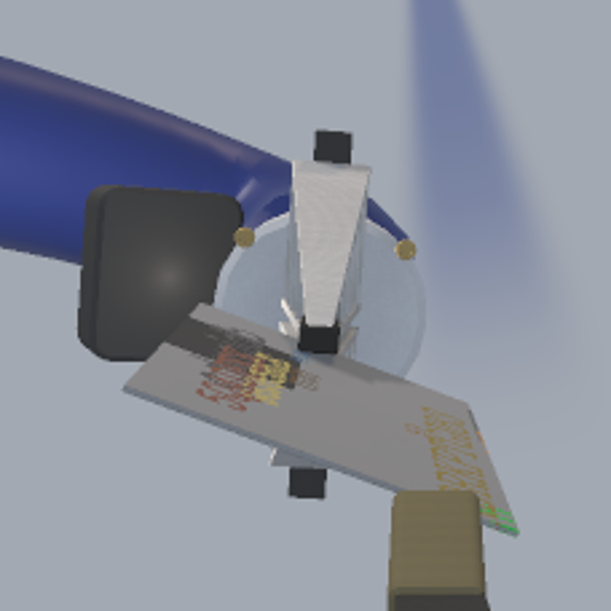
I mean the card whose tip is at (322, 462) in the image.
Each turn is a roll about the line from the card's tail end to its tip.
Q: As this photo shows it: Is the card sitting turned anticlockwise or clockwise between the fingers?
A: Clockwise
